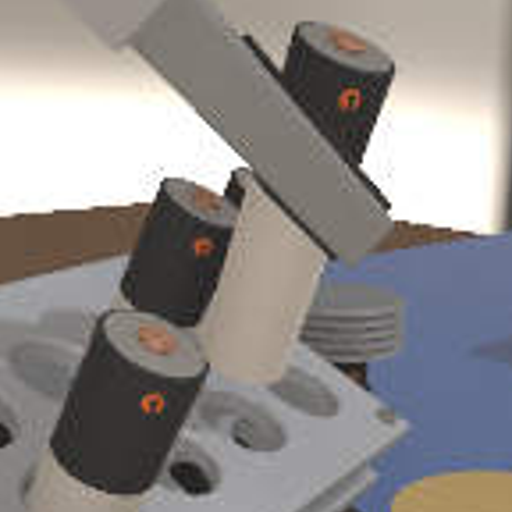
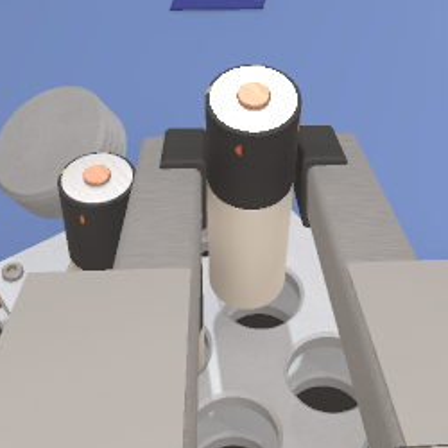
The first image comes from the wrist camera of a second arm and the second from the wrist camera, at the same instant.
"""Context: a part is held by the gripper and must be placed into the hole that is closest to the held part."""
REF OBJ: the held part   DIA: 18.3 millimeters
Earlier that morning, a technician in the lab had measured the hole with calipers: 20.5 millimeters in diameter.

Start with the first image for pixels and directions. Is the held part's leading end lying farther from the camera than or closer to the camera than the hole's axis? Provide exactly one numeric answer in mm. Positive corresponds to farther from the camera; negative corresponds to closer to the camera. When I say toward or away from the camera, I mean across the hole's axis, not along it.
0
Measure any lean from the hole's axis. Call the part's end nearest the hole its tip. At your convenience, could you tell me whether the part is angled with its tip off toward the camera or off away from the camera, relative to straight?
Away
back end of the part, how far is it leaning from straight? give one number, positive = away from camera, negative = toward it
-6°
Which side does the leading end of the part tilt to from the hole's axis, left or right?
right
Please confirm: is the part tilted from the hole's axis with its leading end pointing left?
no
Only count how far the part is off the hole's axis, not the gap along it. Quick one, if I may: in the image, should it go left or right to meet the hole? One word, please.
right
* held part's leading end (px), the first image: (242, 359)
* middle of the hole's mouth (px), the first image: (243, 418)
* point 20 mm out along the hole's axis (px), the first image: (282, 342)
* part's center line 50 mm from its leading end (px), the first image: (318, 130)
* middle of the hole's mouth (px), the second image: (260, 293)
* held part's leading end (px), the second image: (247, 276)
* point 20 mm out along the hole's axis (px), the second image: (262, 239)
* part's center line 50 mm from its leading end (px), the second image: (251, 147)
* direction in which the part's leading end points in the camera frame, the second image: [-0.05, 0.68, 0.73]
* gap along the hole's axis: 12 mm
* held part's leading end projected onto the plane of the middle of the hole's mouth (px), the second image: (246, 307)
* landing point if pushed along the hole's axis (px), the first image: (219, 404)
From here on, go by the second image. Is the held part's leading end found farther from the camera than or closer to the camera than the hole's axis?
closer
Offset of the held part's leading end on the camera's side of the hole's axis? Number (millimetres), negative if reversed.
5
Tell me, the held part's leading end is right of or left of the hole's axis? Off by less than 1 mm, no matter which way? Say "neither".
left
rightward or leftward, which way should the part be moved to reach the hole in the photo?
rightward
